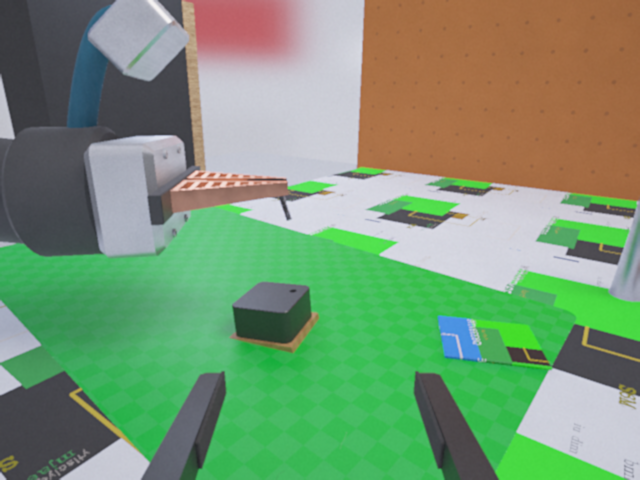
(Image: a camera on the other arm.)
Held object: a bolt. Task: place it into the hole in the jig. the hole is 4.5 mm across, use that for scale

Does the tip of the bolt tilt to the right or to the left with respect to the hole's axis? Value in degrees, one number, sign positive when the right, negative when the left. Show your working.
Tip at (289, 219)
10 mm back along its center line: (283, 204)
If it were straight, that would be at (287, 203)
The difference has a component of 4.0 px to the left
At about 1.69 px/mm, that's 4.0 / 1.69 = 2.4 mm
Its rear end leans asin(2.4 / 10) = 14° that way, so its tip points to the right
So: +14
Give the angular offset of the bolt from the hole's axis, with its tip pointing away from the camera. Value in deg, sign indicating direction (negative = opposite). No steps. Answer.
+2
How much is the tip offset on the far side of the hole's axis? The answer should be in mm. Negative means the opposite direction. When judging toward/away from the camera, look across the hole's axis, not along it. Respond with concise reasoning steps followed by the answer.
Tip at (289, 219), hole at (293, 290)
Gap along the axis ≈ 45.1 mm
Pushed straight in, it lands at (295, 288)
Its miss has a component of 2.1 px further from the camera
Scale that way ≈ 0.65 px/mm
Offset = 2.1 / 0.65 = 3.2 mm
So: +3.2
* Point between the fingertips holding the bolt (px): (287, 185)
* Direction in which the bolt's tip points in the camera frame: [0.30, 0.89, 0.34]
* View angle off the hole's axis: 66°
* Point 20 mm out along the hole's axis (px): (290, 261)
